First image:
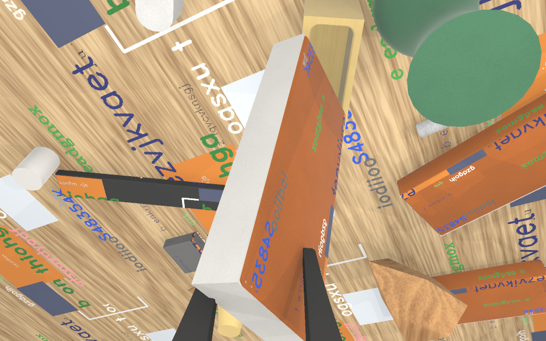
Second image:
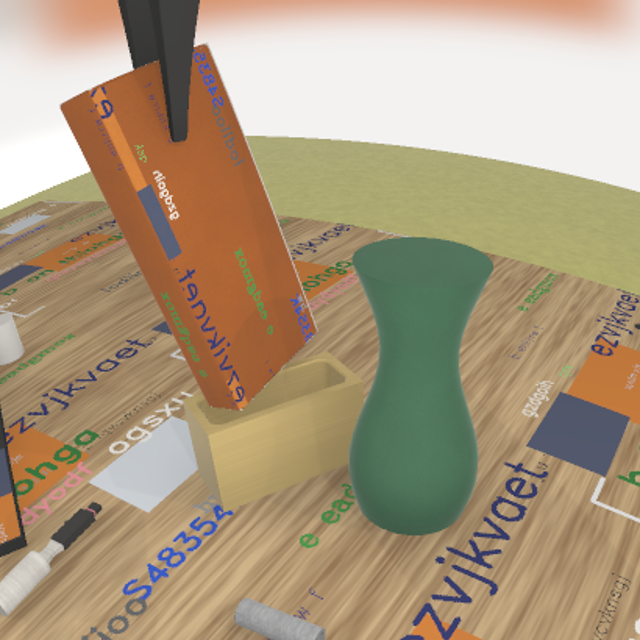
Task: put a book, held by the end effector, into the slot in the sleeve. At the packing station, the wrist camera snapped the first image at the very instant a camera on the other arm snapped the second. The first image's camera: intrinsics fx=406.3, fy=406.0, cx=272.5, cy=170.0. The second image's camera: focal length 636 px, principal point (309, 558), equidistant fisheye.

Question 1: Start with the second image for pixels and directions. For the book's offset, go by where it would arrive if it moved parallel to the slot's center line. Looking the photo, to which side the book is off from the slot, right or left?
Left

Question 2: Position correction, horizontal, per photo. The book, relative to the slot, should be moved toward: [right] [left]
Right

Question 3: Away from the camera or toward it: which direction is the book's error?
Away from the camera.

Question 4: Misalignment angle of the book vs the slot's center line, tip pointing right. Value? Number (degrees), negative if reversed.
+14

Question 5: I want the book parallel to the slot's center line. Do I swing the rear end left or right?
Right

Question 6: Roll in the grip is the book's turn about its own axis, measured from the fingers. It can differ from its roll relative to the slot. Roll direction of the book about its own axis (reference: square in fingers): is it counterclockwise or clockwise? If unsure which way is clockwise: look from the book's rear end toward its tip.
Counterclockwise

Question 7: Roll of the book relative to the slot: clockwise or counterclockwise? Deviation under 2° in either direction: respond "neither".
Counterclockwise
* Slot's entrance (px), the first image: (325, 80)
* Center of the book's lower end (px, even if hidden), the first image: (312, 82)
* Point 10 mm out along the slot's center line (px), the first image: (326, 89)
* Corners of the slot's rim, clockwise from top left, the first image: (311, 24), (354, 27), (338, 127), (301, 125)
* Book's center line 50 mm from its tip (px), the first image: (296, 154)
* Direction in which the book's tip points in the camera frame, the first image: [0.20, -0.76, 0.62]
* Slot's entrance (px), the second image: (272, 389)
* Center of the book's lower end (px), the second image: (265, 367)
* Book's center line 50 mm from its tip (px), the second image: (218, 257)
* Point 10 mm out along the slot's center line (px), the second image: (270, 367)
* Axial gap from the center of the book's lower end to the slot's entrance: 6.0 mm
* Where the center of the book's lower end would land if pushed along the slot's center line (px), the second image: (266, 380)
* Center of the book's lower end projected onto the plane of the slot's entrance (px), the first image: (312, 77)

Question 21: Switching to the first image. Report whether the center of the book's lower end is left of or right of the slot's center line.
Left
